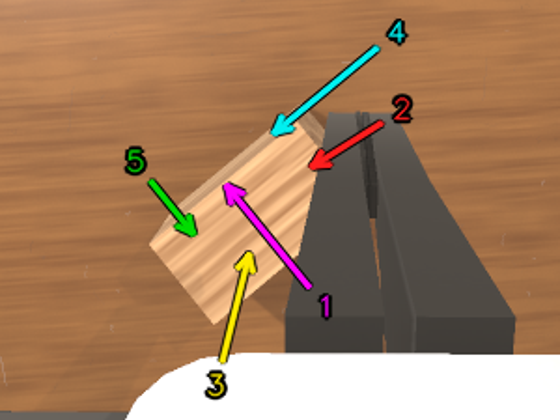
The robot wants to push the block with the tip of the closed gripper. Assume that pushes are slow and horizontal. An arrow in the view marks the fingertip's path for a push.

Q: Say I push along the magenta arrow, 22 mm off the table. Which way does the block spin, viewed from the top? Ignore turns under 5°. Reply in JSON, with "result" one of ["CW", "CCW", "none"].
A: {"result": "CW"}
